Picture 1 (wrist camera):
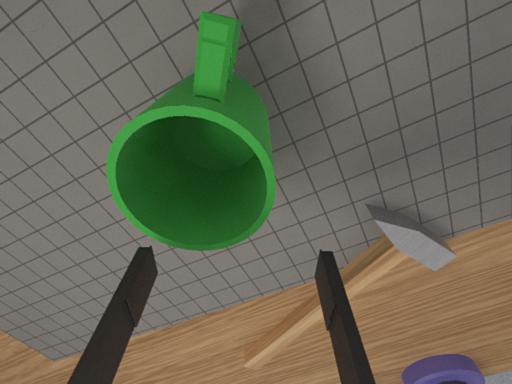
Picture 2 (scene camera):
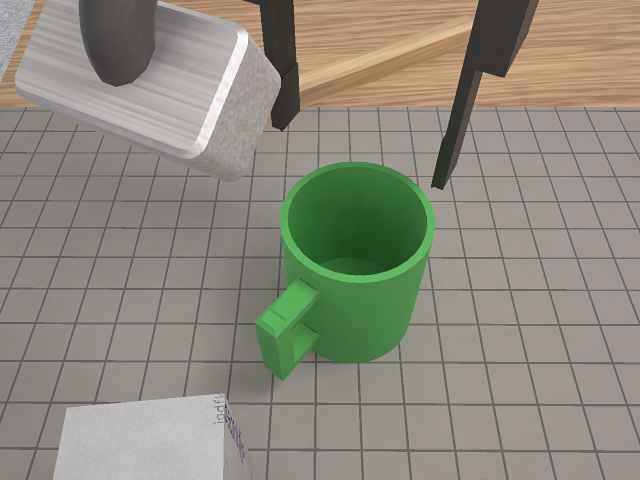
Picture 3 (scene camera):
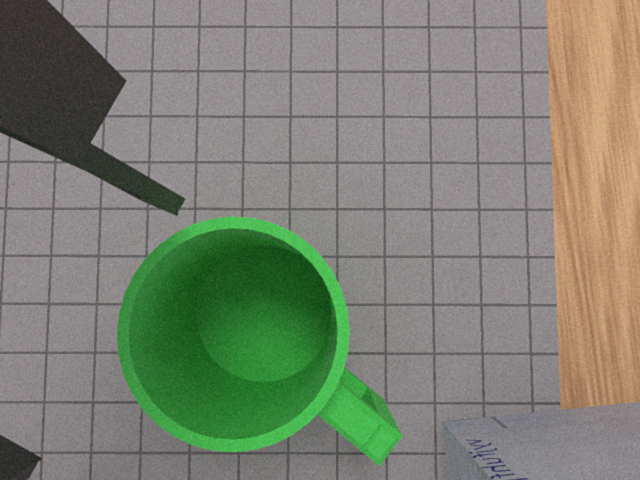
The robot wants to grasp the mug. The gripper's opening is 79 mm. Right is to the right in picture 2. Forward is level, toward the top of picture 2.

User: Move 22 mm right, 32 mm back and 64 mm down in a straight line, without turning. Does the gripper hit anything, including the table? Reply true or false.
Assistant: true
